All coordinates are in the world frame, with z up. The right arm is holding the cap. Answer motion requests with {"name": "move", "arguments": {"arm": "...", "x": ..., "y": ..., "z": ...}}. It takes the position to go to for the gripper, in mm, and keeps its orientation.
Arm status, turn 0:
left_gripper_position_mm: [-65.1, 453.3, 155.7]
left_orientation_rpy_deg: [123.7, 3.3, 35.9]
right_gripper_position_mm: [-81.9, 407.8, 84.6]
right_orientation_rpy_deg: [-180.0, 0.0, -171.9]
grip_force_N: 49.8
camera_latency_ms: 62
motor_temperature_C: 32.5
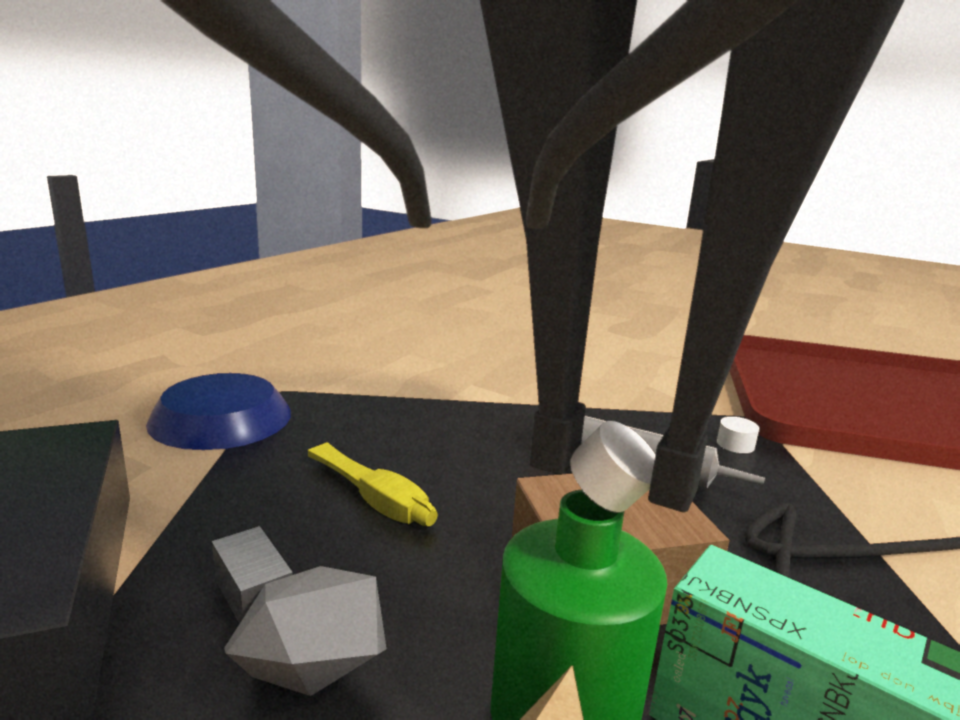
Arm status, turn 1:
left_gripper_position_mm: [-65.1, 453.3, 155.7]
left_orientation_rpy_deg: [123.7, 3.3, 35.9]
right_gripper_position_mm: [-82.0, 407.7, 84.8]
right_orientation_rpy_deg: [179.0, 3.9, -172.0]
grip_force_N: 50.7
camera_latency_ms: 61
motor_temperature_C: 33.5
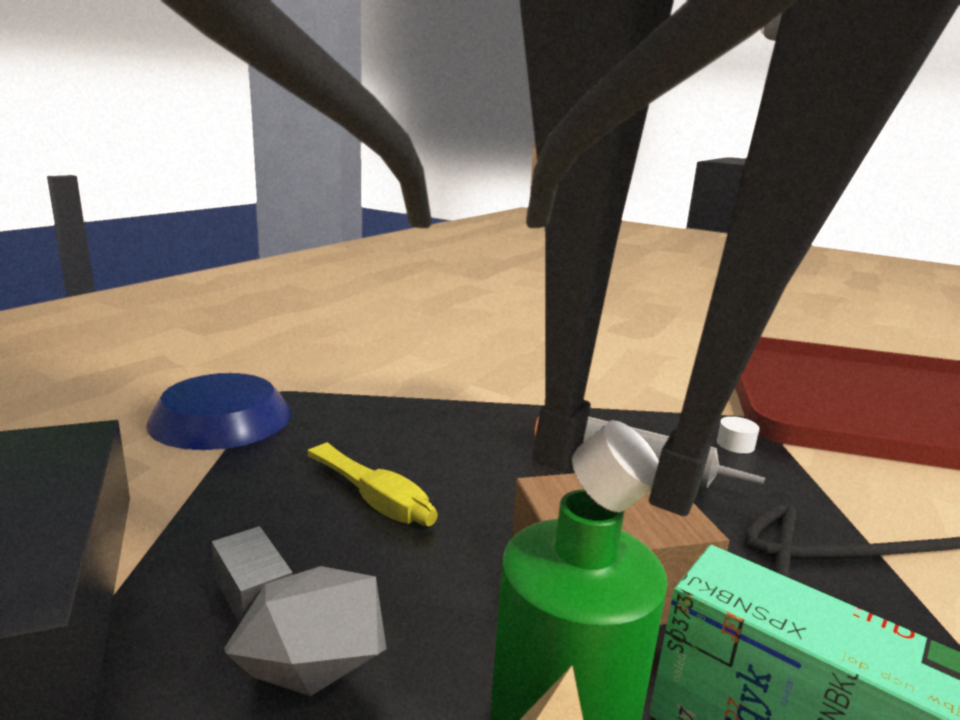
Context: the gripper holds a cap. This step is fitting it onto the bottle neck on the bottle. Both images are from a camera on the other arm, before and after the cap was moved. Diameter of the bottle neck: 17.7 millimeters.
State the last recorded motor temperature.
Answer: 33.5 C
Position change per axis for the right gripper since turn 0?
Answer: [-0.1, -0.1, 0.2]
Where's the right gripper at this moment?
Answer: [-82.0, 407.7, 84.8]
